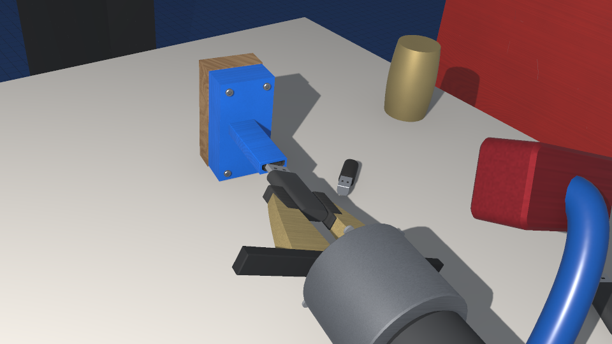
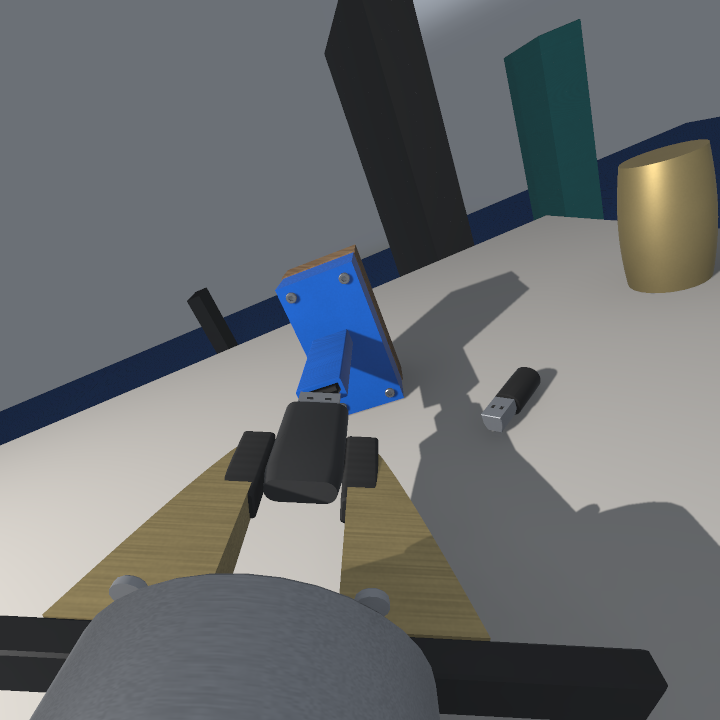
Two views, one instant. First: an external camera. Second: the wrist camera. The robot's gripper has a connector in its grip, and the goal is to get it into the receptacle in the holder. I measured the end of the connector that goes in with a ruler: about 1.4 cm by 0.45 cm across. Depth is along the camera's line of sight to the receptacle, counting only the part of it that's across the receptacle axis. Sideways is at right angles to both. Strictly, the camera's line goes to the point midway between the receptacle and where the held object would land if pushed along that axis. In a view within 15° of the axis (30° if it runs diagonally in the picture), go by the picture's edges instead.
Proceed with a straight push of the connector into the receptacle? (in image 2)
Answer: No. Twist the connector 23 degrees anticlockwise, as seen from its back end. Then slide it straight in.
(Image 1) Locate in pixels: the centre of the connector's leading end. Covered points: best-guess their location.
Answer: (274, 168)
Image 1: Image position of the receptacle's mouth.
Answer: (273, 166)
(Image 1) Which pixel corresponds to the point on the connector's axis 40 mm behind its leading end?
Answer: (307, 208)
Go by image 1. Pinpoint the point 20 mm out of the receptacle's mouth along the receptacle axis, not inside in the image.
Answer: (289, 185)
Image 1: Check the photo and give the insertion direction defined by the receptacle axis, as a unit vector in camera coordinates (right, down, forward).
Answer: [-0.47, -0.54, 0.69]
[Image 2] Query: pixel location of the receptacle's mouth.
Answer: (321, 394)
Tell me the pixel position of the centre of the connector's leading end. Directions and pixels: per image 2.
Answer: (320, 397)
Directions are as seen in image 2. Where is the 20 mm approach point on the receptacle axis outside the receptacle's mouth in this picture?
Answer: (314, 426)
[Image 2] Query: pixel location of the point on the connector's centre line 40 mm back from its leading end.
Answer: (303, 476)
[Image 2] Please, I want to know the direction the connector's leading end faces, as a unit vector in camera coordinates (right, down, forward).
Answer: [0.03, -0.44, 0.90]
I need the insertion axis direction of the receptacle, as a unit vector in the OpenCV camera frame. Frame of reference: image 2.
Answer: [0.03, -0.44, 0.90]
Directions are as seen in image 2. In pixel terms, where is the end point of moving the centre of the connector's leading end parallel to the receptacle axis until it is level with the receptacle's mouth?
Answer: (321, 394)
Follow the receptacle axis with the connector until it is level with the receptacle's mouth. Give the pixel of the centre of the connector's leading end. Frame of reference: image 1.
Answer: (273, 166)
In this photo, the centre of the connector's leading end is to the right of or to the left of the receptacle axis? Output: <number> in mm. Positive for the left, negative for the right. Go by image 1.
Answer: +0.1
